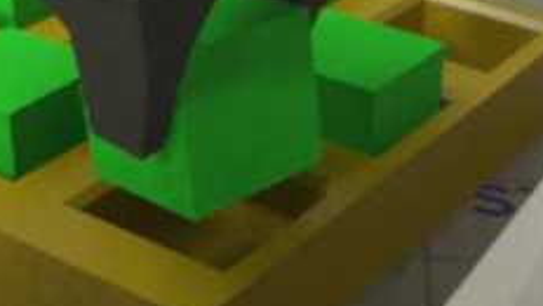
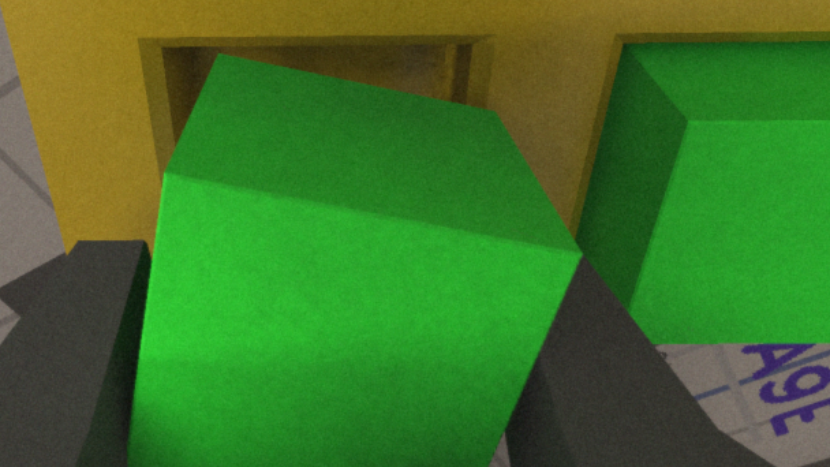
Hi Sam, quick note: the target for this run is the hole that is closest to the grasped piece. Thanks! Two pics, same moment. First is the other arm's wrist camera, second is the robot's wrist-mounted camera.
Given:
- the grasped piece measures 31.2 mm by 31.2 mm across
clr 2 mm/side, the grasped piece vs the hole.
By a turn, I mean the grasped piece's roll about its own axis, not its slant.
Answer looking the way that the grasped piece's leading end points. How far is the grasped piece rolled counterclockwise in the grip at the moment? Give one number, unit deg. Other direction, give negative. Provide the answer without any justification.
-13
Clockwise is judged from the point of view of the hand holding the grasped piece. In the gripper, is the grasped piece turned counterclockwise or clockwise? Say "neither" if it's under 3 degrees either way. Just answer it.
clockwise
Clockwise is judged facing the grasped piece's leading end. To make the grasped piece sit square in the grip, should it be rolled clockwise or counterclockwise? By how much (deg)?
13 degrees clockwise
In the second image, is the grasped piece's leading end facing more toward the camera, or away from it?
away
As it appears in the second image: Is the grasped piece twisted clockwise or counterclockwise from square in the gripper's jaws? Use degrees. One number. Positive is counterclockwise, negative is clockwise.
-13
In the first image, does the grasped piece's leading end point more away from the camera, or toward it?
away
